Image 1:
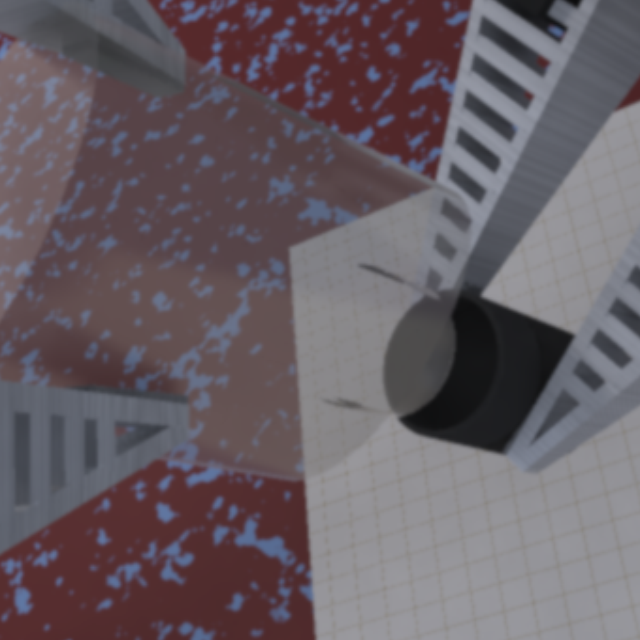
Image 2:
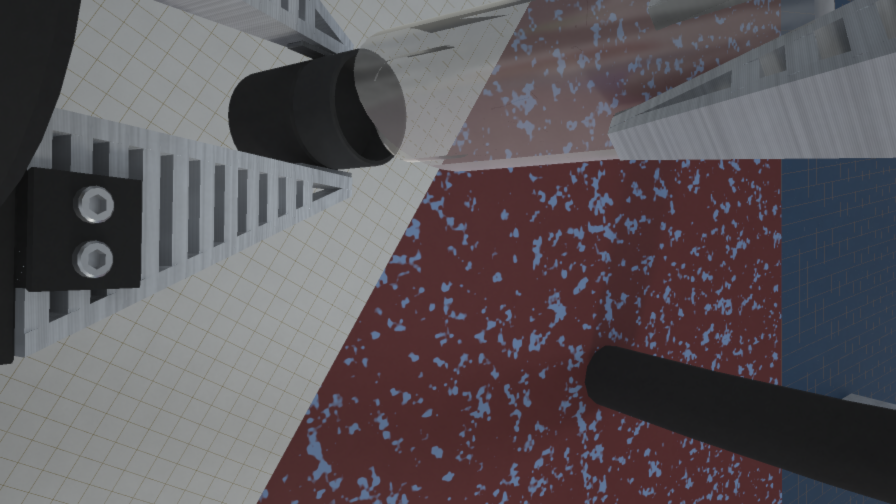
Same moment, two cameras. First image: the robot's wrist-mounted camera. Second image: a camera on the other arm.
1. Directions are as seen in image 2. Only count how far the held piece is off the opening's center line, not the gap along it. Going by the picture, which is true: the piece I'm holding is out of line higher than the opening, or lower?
lower
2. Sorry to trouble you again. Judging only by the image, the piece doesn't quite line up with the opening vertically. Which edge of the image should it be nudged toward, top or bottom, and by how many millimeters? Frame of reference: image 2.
Top, 1.7 mm
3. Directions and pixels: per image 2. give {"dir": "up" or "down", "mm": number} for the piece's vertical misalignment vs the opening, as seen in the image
{"dir": "down", "mm": 1.7}
